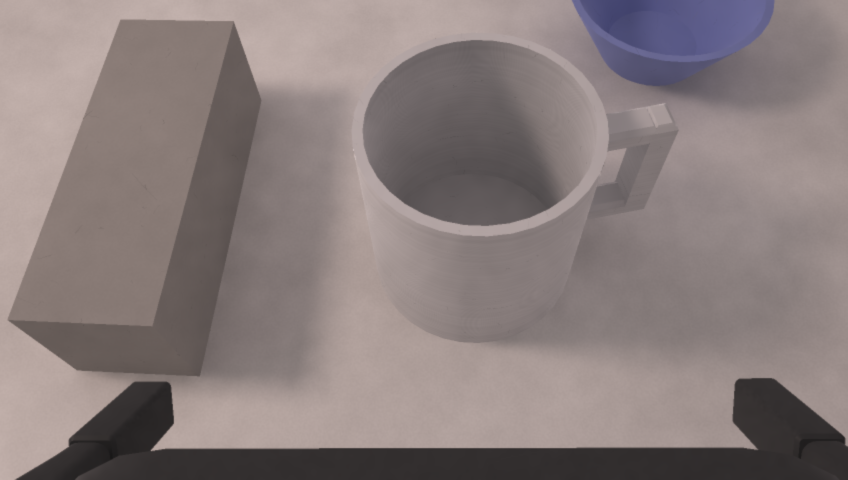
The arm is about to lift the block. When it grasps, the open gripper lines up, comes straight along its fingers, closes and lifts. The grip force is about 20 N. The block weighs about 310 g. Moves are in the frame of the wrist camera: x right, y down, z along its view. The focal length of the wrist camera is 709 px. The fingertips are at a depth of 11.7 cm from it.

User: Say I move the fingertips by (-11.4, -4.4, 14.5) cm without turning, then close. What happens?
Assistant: It's held firmly, and lifts cleanly.

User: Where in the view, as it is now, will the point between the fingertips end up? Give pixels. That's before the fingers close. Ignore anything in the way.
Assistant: (126, 192)

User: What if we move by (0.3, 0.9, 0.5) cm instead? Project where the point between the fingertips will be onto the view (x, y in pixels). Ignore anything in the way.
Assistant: (464, 446)

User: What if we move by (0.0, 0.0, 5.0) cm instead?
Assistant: (441, 353)
